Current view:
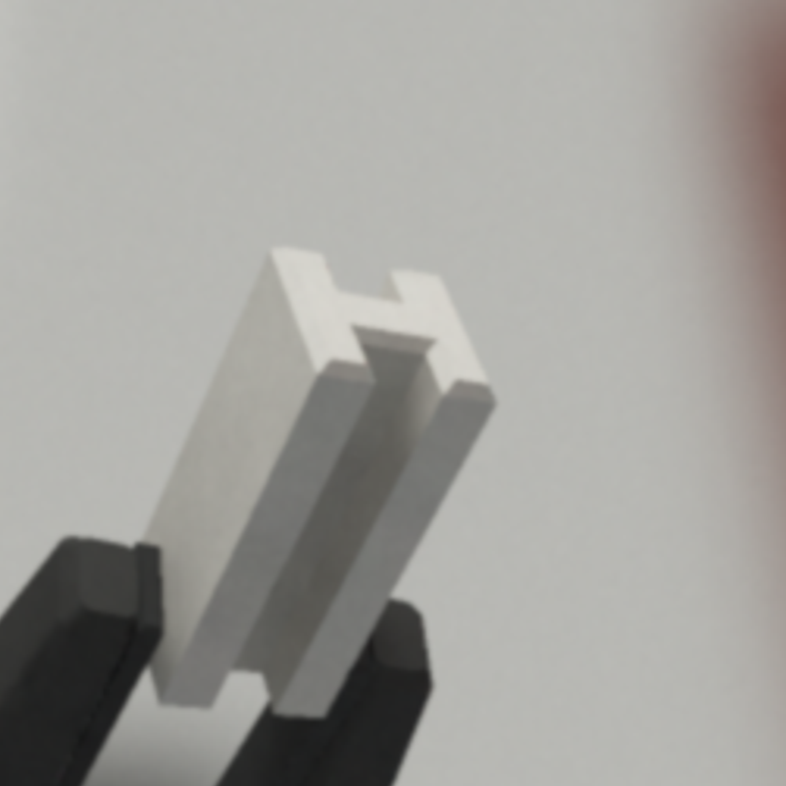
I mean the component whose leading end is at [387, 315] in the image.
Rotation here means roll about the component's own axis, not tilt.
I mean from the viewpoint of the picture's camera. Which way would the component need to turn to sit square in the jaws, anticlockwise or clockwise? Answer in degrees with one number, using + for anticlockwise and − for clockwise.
-7
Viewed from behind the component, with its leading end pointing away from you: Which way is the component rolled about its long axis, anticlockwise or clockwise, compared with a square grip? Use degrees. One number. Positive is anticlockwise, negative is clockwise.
-7
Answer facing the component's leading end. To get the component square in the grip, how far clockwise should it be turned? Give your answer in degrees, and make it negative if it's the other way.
7
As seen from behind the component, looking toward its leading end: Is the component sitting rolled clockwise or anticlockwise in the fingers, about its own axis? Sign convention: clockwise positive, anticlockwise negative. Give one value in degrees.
7
